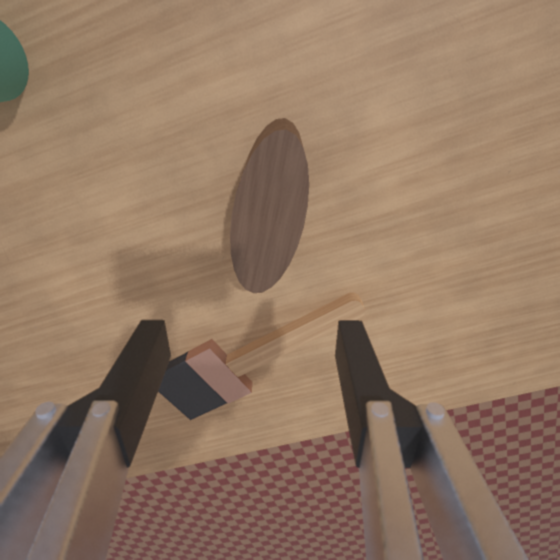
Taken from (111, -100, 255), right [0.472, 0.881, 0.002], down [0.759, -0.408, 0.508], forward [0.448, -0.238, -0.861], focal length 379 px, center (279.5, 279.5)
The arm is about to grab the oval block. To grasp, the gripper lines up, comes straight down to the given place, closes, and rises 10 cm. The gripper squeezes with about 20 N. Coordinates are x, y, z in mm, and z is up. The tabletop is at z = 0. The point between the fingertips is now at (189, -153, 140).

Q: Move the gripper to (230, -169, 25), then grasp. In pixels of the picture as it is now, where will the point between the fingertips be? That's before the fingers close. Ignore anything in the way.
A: (273, 283)

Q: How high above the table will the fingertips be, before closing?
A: 25 mm

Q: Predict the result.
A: It slips out as the fingers close.
